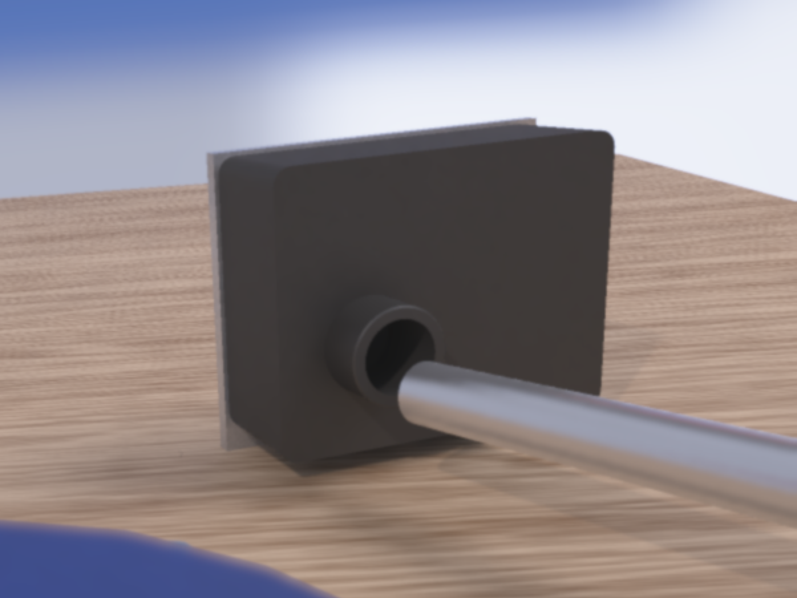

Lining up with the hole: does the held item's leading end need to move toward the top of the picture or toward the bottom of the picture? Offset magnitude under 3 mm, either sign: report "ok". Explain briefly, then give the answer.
Tip at [422, 392], hole at [400, 357]
Gap along the axis ≈ 7.7 mm
Pushed straight in, it lands at [404, 384]
Its miss has a component of 22.5 px toward the bottom of the picture
Scale that way ≈ 4.58 px/mm
Offset = 22.5 / 4.58 = 4.9 mm
Answer: up
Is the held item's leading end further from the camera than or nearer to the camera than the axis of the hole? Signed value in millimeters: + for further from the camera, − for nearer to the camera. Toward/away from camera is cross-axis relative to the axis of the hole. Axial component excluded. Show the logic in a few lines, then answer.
Tip at [422, 392], hole at [400, 357]
Gap along the axis ≈ 7.7 mm
Pushed straight in, it lands at [404, 384]
Its miss has a component of 14.7 px further from the camera
Scale that way ≈ 3.81 px/mm
Offset = 14.7 / 3.81 = 3.9 mm
Answer: 3.9
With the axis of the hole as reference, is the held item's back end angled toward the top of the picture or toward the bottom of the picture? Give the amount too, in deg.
8° up
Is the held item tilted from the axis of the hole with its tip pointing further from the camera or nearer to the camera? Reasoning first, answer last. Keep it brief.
Tip at [422, 392]
50 mm back along its center line: [619, 440]
If it were straight, that would be at [575, 464]
The difference has a component of 32.9 px further from the camera
At about 4.33 px/mm, that's 32.9 / 4.33 = 7.6 mm
Its back end leans asin(7.6 / 50) = 9° that way, so its tip points nearer to the camera
Answer: nearer
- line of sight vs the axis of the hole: 34°
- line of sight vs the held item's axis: 45°
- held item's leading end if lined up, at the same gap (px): [419, 365]
